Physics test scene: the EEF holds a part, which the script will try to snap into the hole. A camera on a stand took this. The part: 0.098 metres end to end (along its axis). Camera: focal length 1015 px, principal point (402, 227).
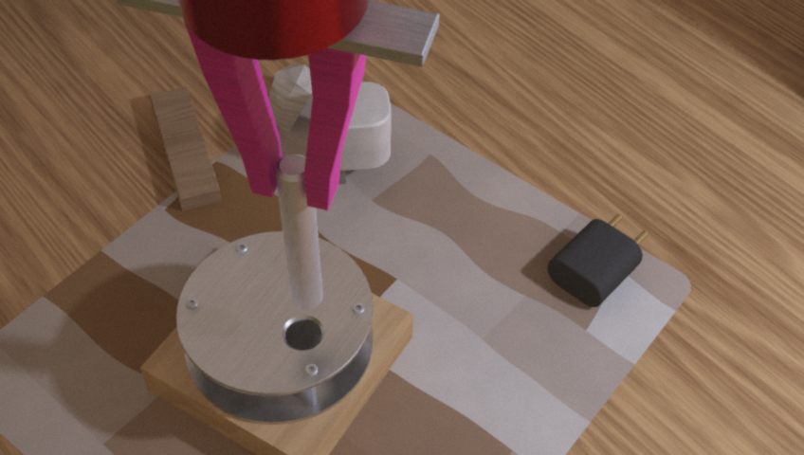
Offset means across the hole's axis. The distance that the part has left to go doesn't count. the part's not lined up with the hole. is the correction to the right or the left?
to the left
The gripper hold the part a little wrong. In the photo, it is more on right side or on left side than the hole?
Right side
